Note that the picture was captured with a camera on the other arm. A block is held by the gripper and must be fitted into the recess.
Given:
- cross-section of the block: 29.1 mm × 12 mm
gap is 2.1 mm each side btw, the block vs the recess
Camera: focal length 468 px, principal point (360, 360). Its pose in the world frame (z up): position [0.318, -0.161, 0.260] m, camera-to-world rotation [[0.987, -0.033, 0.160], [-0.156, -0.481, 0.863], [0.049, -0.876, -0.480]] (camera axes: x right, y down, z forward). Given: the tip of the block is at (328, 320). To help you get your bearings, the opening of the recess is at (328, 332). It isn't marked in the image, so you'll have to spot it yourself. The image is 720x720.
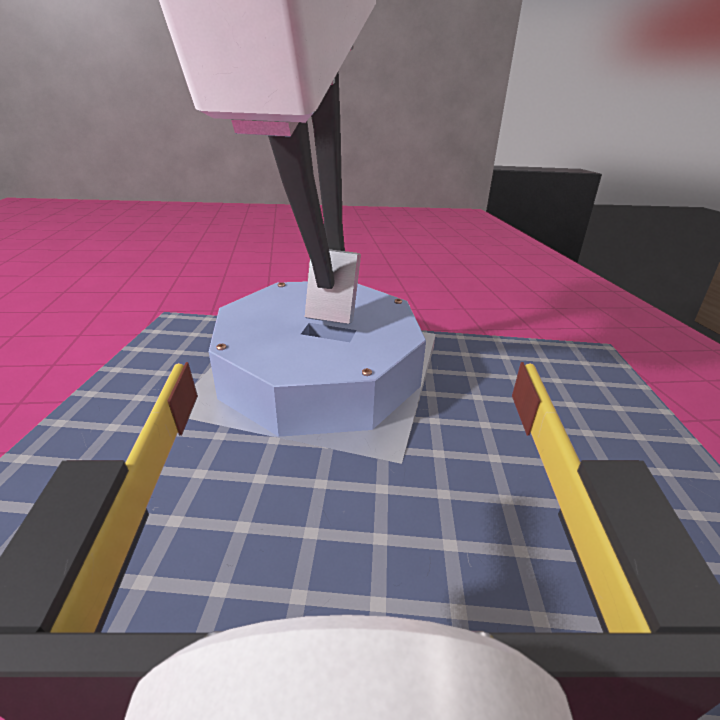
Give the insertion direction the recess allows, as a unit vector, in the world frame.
[0.04, 0.08, -1.00]
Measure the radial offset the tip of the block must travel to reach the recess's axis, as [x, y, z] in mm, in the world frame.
[-0.3, -0.9, -0.1]
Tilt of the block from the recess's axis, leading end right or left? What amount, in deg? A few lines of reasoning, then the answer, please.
Leading end at (328, 320)
30 mm back along its center line: (334, 273)
If it were straight, that would be at (328, 277)
The difference has a component of 5.8 px right
At about 1.63 px/mm, that's 5.8 / 1.63 = 3.6 mm
Its back end leans asin(3.6 / 30) = 7° that way, so its leading end points left
Final answer: Left, 7 deg
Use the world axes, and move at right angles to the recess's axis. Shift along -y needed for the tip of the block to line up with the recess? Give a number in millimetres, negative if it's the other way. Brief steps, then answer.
Move right ≈ -0.2 mm, along [1.00, -0.09, 0.03]
Move farther from the camera ≈ -0.9 mm, along [0.09, 0.99, 0.09]
y: -0.2 × -0.09 + -0.9 × 0.99 = -0.9 mm
Final answer: 0.9
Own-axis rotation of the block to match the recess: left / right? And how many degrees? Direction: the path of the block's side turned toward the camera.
Left, 2 deg
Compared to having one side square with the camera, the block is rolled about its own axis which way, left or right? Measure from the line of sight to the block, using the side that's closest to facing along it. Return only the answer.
Left
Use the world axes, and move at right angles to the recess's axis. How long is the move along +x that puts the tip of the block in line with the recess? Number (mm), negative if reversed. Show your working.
Move right ≈ -0.2 mm, along [1.00, -0.09, 0.03]
Move farther from the camera ≈ -0.9 mm, along [0.09, 0.99, 0.09]
x: -0.2 × 1.0 + -0.9 × 0.09 = -0.3 mm
Final answer: -0.3
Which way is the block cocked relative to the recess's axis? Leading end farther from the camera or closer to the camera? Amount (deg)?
Closer, 21 deg
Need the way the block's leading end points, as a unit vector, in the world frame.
[-0.12, -0.26, -0.96]
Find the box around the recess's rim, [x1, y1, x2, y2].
[300, 322, 356, 342]
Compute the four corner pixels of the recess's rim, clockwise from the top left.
(308, 322), (356, 330), (350, 342), (300, 334)
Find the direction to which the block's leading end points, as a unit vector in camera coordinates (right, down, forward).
[-0.12, 0.97, 0.22]
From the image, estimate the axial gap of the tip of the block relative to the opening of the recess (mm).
8.0 mm
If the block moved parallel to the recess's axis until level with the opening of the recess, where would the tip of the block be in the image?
(329, 331)
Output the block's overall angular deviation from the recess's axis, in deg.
22 deg
